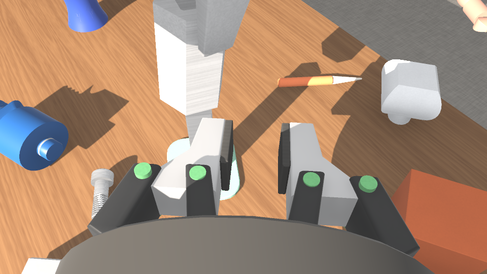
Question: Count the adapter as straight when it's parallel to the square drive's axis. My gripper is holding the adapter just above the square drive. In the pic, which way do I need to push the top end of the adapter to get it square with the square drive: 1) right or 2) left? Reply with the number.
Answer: 2

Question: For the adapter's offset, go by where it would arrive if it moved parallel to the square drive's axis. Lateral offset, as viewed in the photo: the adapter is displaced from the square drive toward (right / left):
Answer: Left

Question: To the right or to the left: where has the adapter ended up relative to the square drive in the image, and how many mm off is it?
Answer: To the left, 2.0 mm

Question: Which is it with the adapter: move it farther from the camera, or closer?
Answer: Move it farther from the camera, 8.3 mm.

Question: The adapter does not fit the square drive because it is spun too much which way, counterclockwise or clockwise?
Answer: counterclockwise
